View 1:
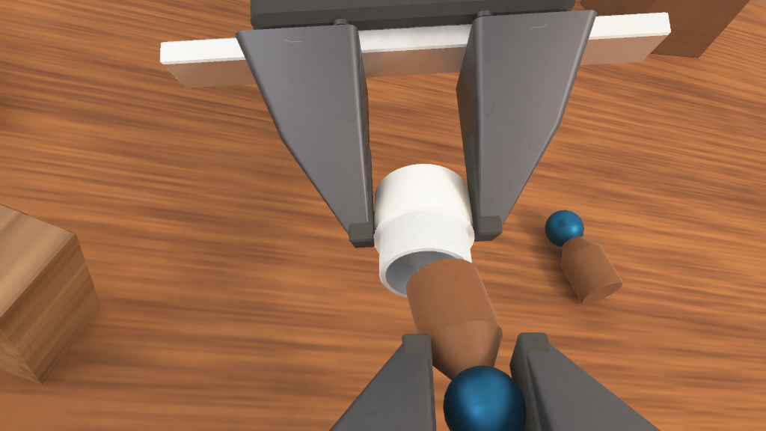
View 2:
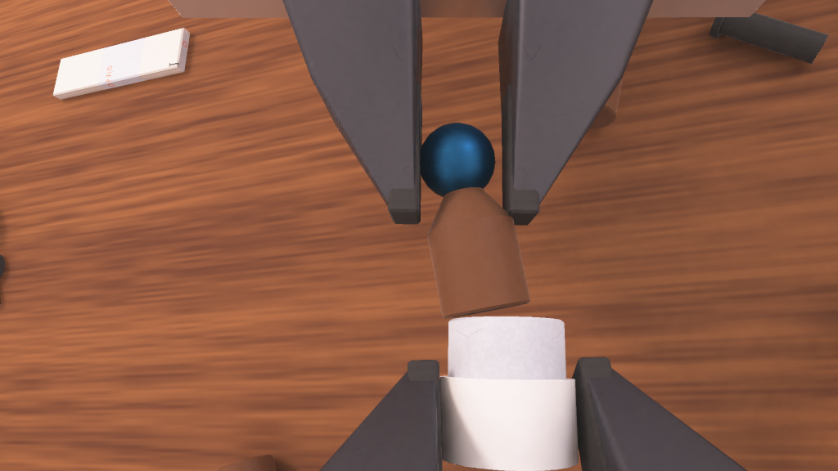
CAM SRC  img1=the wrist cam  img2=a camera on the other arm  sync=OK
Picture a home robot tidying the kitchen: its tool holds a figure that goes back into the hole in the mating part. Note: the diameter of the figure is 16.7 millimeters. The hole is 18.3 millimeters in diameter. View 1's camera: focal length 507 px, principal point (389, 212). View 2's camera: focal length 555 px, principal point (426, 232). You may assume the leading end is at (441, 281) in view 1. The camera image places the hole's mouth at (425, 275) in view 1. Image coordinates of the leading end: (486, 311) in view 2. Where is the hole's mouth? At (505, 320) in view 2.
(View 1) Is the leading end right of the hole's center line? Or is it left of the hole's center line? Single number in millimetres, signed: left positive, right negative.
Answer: -3.5
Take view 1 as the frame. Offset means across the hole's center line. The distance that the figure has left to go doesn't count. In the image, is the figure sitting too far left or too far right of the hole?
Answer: Right
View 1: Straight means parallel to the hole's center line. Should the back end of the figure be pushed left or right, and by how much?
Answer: Left, 11°
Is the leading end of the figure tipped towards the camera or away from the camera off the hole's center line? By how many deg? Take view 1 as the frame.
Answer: 2° away
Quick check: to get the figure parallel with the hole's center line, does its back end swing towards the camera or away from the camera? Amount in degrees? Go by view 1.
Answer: 2° away
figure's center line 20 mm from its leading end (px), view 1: (468, 361)
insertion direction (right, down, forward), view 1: [0.00, -0.75, 0.66]
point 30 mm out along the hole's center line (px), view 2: (503, 168)
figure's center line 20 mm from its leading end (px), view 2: (466, 208)
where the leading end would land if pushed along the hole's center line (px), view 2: (486, 320)
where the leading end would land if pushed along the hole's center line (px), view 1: (441, 275)
